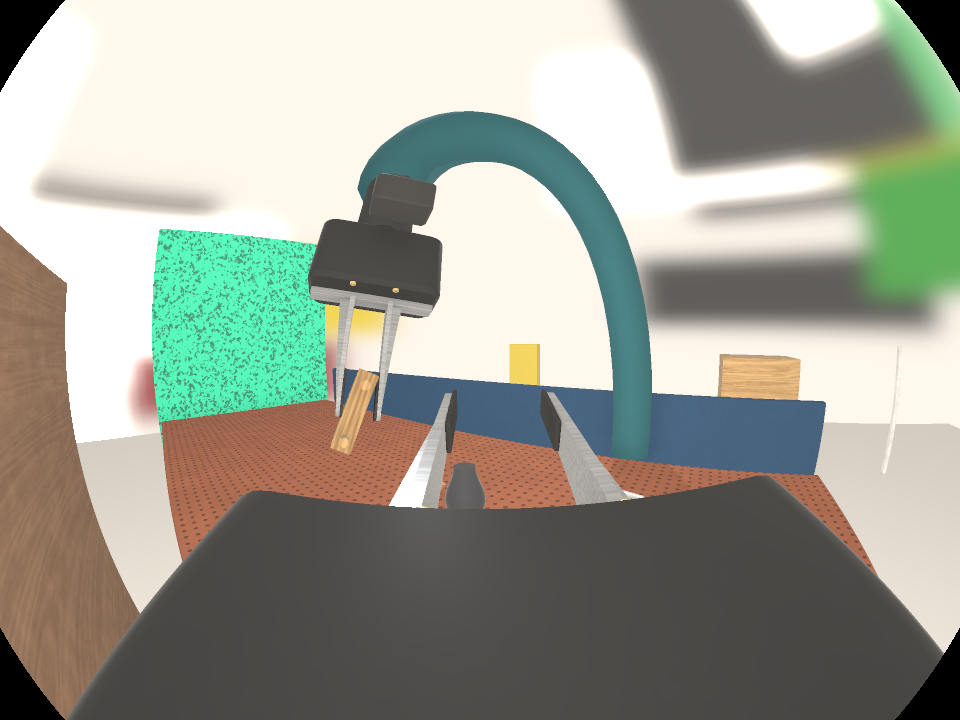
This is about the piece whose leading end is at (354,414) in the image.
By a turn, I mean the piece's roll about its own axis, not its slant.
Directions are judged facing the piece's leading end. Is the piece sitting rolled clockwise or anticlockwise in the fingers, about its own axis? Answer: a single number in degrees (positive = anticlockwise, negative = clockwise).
-15
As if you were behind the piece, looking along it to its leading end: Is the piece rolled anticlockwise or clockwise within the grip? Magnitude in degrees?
anticlockwise, 15°
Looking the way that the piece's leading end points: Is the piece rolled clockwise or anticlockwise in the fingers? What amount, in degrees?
anticlockwise, 15°
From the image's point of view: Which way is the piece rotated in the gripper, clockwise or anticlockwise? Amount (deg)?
clockwise, 15°
